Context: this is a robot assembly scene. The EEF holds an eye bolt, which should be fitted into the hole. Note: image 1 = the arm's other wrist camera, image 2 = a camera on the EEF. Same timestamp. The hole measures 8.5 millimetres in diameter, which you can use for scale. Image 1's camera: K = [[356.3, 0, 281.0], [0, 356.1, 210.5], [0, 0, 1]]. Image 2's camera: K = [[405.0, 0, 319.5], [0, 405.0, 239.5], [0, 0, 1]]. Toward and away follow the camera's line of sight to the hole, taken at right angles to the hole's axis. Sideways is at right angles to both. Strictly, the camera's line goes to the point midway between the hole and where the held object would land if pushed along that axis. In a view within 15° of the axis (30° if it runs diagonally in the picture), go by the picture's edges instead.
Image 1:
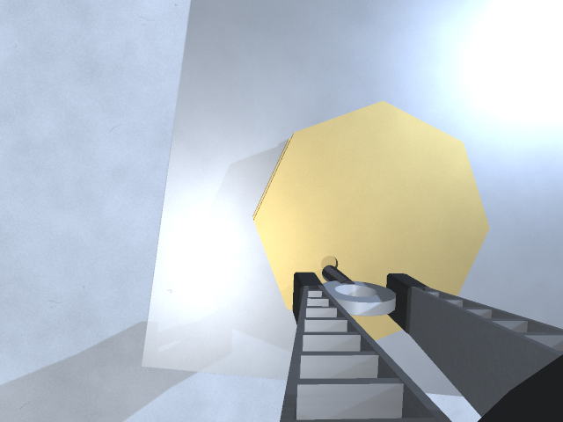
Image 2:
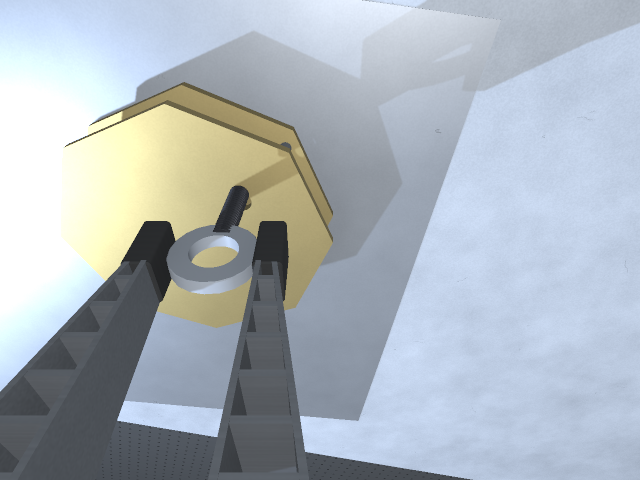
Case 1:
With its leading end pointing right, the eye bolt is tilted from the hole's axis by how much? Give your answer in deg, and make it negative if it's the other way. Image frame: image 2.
+1.5
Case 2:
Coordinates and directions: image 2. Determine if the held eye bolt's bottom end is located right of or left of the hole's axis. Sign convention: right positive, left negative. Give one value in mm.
-1.7
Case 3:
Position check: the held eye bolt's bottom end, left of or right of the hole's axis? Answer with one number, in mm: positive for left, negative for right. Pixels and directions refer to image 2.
+1.7
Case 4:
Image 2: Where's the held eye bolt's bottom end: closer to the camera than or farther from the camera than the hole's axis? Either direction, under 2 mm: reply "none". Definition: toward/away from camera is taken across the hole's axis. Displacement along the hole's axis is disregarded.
closer
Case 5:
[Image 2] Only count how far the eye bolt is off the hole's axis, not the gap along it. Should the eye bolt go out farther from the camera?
Yes
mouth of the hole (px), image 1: (329, 264)
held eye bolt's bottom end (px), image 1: (329, 272)
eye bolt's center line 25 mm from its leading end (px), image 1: (345, 287)
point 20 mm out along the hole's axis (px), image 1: (340, 274)
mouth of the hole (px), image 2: (241, 201)
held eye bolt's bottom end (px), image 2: (239, 193)
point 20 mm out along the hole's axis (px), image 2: (231, 231)
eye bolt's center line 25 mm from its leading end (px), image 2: (224, 231)
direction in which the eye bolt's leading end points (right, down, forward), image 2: [0.05, -0.62, 0.78]
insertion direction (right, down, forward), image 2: [0.03, -0.62, 0.78]
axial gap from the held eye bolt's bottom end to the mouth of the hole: 0.3 mm
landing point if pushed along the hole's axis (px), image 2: (239, 193)
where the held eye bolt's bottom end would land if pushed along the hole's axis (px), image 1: (329, 272)
